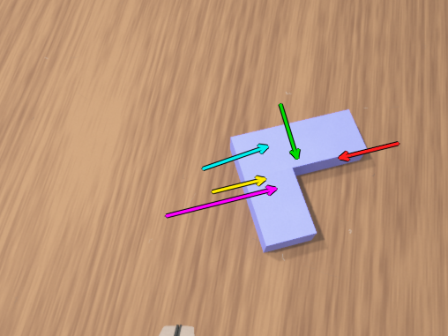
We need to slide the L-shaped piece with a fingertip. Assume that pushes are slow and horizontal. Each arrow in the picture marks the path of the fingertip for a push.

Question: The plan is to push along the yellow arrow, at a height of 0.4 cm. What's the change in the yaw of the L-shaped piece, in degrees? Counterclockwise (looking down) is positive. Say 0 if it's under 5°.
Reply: 0
